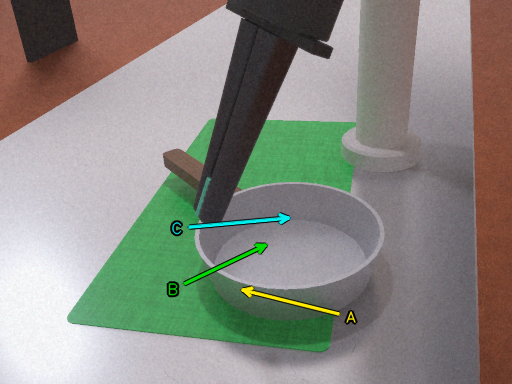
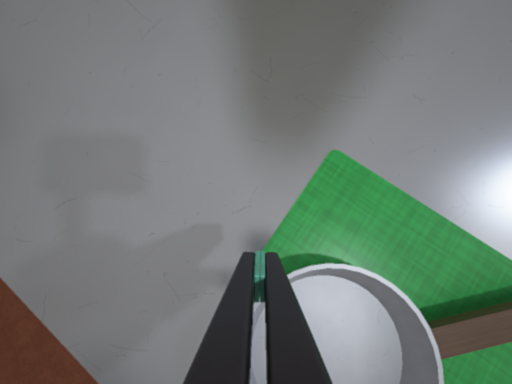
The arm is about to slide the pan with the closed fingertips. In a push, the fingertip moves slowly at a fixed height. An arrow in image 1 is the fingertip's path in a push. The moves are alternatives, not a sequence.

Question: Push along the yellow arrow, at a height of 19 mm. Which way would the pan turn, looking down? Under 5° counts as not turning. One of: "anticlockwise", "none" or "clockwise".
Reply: clockwise

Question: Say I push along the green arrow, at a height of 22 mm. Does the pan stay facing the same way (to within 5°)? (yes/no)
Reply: yes
